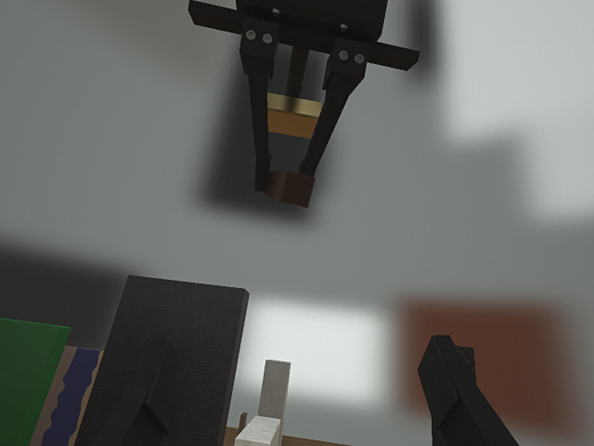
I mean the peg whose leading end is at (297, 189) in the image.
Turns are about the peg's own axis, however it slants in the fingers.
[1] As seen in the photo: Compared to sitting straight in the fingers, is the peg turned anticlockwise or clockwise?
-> clockwise
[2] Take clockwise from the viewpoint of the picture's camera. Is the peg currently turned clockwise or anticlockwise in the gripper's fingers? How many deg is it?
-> clockwise, 5°
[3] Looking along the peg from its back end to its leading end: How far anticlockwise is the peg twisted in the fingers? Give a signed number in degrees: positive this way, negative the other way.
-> +5
